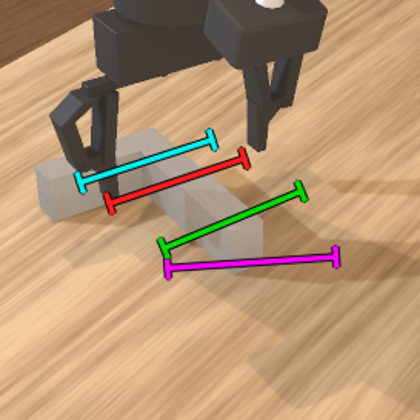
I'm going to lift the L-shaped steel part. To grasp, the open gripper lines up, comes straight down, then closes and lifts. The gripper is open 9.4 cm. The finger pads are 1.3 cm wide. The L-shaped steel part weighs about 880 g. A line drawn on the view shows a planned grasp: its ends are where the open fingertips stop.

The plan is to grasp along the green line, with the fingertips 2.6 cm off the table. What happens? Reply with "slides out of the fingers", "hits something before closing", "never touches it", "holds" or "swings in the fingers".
swings in the fingers
